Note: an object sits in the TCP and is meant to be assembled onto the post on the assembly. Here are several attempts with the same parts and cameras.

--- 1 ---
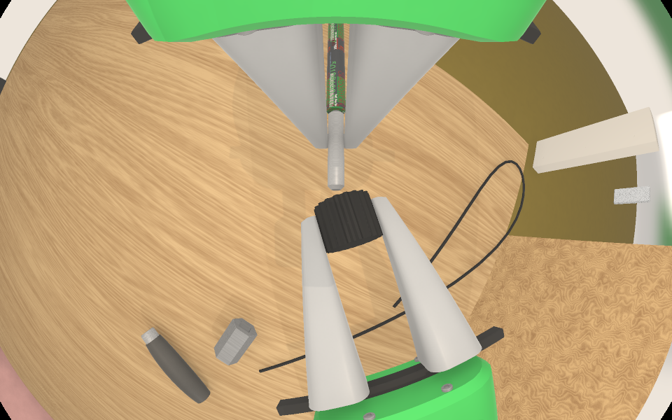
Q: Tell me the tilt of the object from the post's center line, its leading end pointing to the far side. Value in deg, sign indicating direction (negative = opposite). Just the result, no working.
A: 9

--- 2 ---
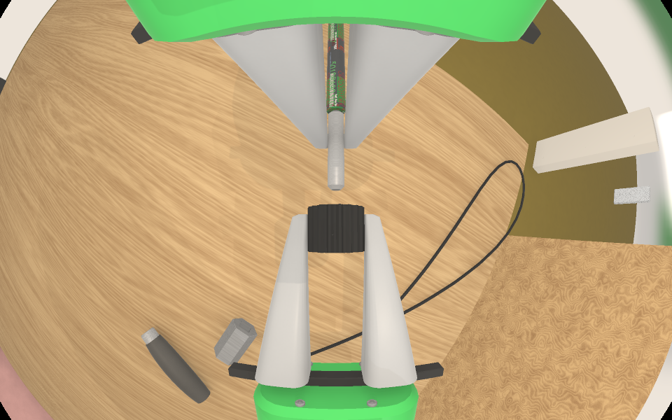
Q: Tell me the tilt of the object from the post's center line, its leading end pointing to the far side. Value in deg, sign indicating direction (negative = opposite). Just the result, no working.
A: 0

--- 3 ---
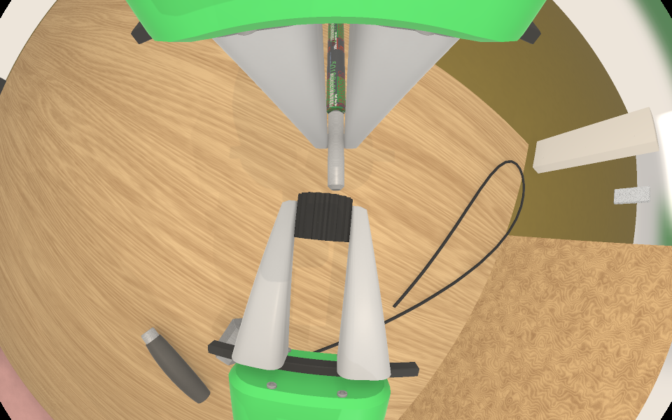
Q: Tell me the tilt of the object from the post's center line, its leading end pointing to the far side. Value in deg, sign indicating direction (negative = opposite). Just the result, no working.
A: -1

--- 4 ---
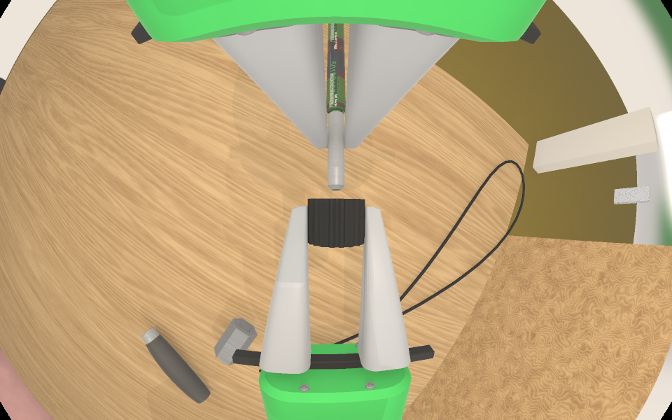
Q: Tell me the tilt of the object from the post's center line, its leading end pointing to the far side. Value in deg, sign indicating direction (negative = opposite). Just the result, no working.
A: -9

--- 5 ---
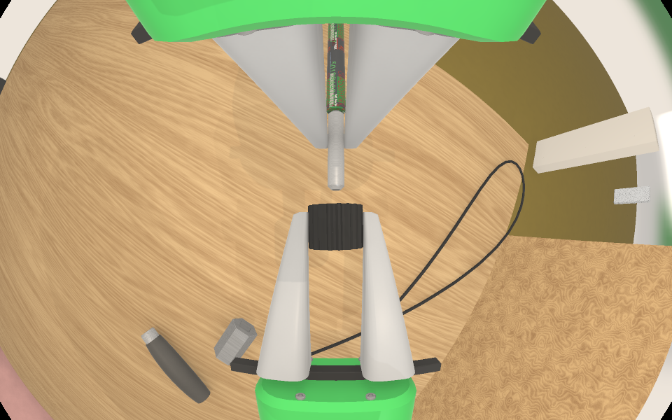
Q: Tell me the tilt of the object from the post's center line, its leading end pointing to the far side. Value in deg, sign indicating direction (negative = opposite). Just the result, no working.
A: -3
